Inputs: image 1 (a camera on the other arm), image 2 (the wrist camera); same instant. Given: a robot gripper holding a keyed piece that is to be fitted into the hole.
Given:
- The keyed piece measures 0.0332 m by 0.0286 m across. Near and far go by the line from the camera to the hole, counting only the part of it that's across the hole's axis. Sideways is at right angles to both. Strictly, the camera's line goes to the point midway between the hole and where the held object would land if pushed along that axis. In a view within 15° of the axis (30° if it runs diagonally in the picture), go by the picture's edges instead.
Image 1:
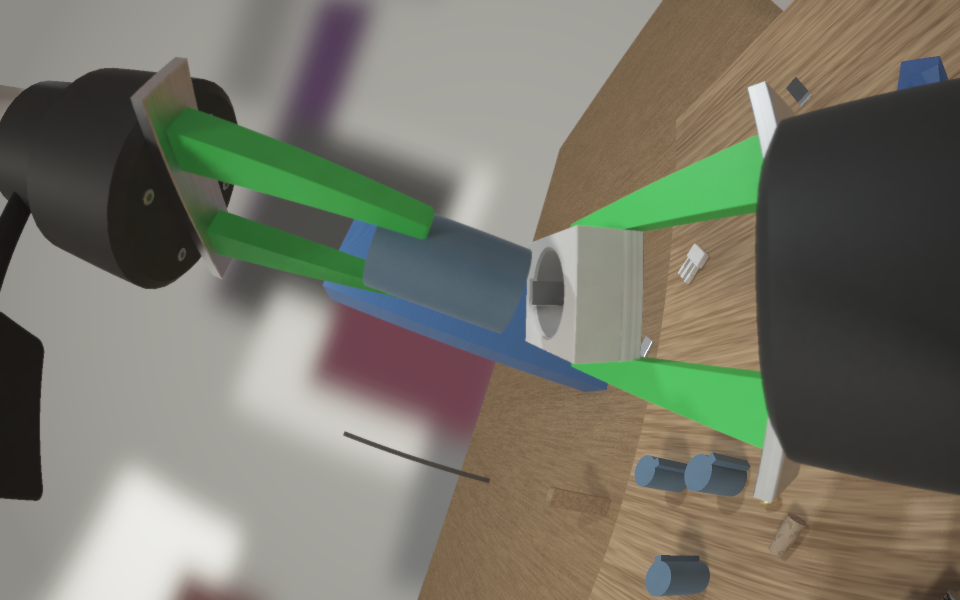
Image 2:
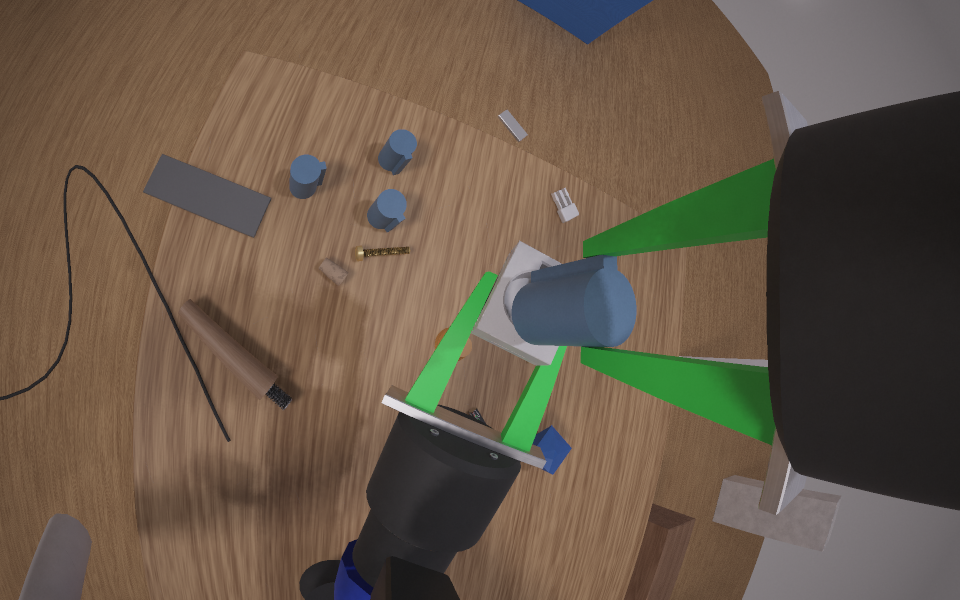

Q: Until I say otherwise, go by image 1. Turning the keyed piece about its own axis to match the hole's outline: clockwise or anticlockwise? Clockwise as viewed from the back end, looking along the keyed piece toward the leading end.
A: Clockwise
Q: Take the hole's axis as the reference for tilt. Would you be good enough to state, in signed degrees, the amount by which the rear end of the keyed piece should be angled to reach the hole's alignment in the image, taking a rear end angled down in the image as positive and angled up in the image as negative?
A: +19.0°
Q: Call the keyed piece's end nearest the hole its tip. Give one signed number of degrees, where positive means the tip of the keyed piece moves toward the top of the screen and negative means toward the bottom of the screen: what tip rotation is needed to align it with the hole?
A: 19.0
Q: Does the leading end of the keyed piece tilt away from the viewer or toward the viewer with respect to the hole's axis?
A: Toward
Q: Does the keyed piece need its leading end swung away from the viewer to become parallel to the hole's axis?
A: Yes
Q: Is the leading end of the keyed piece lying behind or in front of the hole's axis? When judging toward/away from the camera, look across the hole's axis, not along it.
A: In front
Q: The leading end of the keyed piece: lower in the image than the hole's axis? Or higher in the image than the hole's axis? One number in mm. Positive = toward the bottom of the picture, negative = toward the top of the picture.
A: -0.6
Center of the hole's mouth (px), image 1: [546, 293]
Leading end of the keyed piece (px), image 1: [514, 291]
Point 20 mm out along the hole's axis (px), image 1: [490, 292]
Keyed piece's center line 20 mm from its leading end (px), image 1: [455, 269]
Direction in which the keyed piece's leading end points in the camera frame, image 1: [0.93, 0.34, 0.12]
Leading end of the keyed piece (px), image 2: [538, 313]
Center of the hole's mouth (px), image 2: [535, 301]
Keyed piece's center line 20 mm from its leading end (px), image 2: [567, 311]
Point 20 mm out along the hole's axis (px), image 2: [548, 293]
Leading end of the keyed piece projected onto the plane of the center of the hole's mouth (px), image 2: [529, 317]
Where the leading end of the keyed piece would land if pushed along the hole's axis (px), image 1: [555, 292]
